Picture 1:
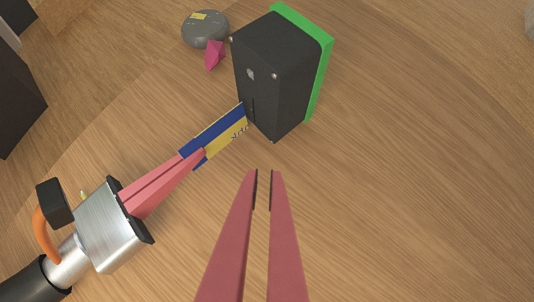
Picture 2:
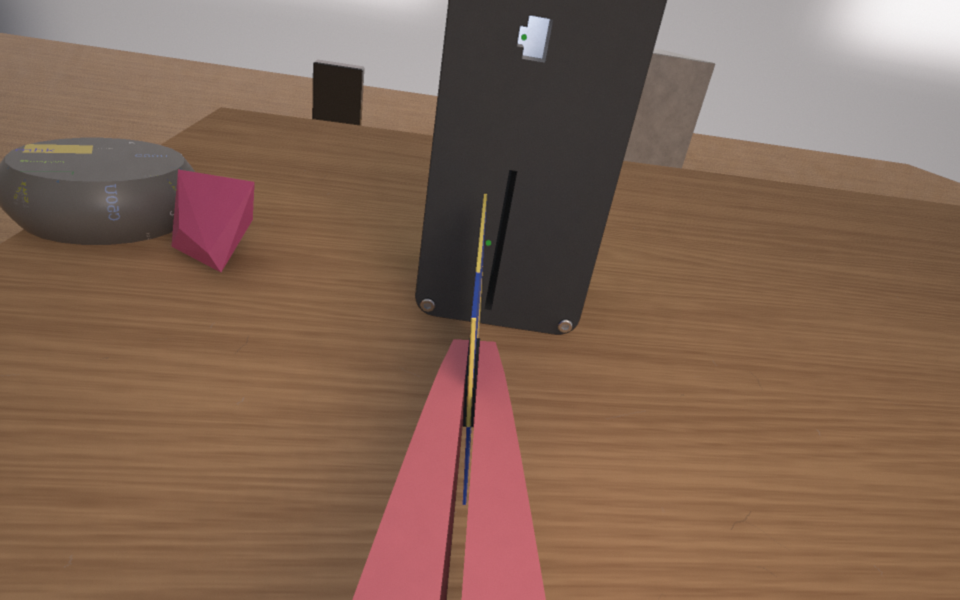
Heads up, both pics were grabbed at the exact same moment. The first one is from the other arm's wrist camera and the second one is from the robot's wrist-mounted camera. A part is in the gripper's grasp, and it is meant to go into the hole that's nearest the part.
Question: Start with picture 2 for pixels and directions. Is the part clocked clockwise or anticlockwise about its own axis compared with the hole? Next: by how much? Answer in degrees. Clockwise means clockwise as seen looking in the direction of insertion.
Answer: Anticlockwise, 6.0°

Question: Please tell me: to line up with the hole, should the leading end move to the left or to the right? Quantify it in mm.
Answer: Right, 6 mm

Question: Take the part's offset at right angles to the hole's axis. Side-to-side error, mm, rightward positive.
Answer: -6 mm

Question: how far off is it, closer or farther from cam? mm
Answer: farther, 6 mm

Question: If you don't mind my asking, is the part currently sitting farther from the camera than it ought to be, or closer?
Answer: farther

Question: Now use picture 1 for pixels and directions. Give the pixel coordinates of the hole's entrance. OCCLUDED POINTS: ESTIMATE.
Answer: (253, 111)

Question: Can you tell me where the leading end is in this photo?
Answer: (245, 115)

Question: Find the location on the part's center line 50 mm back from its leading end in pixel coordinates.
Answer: (211, 142)

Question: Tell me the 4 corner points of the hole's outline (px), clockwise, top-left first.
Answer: (251, 97), (253, 99), (255, 124), (253, 122)

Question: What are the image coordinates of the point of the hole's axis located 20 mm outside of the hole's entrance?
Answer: (240, 122)

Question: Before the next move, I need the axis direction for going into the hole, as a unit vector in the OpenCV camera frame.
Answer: [0.75, -0.62, 0.25]

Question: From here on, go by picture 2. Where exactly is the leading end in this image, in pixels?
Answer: (481, 266)

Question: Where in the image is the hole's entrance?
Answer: (499, 244)

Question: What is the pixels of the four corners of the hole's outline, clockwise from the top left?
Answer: (509, 169), (517, 171), (491, 310), (484, 309)

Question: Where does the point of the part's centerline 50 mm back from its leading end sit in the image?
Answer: (475, 338)

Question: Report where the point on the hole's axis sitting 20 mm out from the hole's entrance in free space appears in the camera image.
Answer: (499, 266)

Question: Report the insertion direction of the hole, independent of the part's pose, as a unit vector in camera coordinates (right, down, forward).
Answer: [0.04, -0.46, 0.88]

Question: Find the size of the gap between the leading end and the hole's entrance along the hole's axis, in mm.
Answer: 8 mm

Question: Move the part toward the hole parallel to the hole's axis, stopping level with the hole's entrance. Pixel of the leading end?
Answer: (482, 257)

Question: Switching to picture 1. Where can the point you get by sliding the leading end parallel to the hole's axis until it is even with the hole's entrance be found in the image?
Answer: (250, 111)

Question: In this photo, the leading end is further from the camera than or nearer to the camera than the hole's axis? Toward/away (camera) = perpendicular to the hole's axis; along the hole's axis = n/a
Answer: Further

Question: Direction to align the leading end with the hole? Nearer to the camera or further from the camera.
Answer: Nearer
